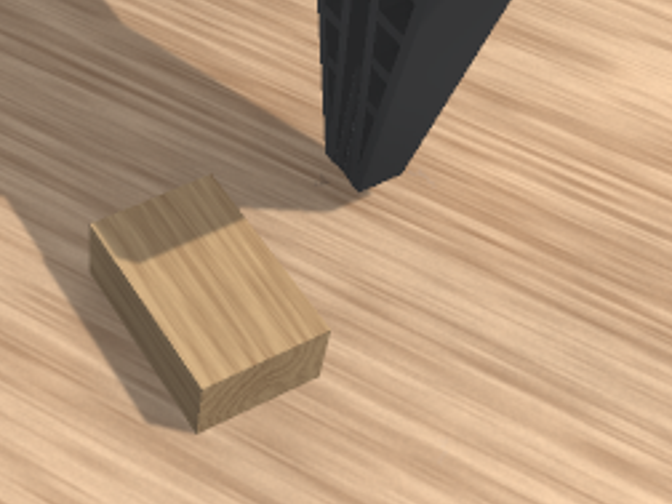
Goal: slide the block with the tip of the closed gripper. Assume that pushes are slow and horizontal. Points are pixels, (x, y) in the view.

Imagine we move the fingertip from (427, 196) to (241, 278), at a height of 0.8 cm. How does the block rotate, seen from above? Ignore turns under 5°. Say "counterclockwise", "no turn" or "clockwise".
no turn
